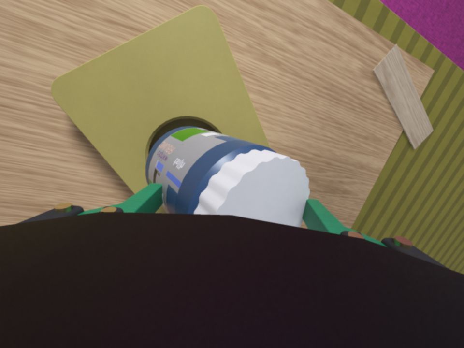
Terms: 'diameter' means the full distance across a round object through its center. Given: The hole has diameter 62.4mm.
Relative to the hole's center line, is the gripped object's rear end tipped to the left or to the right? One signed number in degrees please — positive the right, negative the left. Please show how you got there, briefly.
Leading end at (188, 167)
50 mm back along its center line: (226, 194)
If it were straight, that would be at (192, 198)
The difference has a component of 34.6 px to the right
At about 1.97 px/mm, that's 34.6 / 1.97 = 17.6 mm
Its rear end leans asin(17.6 / 50) = 21° that way, so its leading end points to the left
Answer: 21
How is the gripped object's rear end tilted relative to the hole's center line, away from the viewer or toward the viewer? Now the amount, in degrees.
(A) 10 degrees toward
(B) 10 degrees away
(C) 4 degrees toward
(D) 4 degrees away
D
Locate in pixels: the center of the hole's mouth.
(189, 158)
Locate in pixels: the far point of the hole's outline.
(195, 193)
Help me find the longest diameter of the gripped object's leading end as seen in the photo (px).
77 px
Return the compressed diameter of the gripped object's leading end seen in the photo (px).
68 px
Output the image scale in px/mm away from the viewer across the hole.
1.2
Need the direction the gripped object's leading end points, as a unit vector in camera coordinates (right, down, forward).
[-0.58, -0.31, 0.75]
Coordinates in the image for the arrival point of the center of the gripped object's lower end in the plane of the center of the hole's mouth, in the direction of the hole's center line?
(187, 160)
